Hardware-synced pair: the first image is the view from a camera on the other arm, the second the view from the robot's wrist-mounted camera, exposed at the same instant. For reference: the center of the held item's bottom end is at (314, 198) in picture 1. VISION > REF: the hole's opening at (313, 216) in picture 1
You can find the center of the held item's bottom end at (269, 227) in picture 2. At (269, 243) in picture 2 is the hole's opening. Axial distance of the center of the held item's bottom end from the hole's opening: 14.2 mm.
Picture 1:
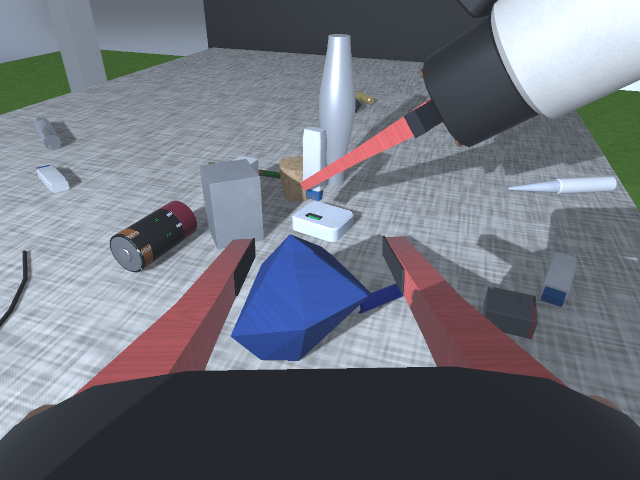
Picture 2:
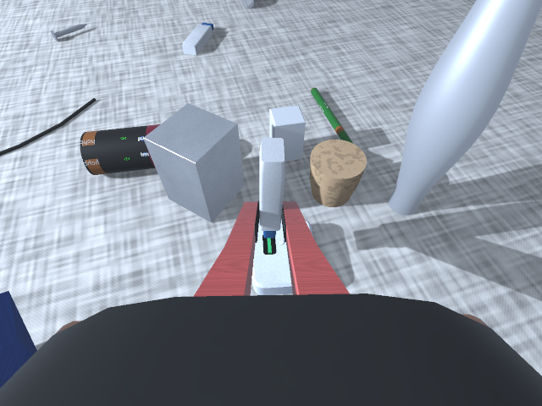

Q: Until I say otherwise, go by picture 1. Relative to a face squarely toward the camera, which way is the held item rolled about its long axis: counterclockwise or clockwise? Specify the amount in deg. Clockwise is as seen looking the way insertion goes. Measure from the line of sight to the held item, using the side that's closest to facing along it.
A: Can't tell exactly from this view: probably between 54° clockwise and 25° clockwise. I'd look again from closer, or from another side.

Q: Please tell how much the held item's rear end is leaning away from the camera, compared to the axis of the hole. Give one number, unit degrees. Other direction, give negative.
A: +2

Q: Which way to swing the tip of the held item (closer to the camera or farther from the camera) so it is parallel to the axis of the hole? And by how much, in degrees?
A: Farther, 2°

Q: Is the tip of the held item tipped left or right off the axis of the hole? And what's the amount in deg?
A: 0°

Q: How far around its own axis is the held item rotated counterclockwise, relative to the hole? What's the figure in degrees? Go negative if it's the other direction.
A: -3
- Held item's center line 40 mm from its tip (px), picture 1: (314, 141)
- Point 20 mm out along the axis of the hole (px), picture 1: (314, 190)
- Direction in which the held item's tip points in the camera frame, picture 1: [-0.02, 0.87, 0.49]
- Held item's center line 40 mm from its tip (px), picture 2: (272, 165)
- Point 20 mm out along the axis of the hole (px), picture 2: (268, 220)
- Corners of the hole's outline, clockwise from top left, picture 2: (262, 233), (274, 232), (276, 254), (263, 254)
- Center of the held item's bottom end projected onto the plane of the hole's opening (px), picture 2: (269, 243)
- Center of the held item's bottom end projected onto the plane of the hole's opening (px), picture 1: (314, 216)
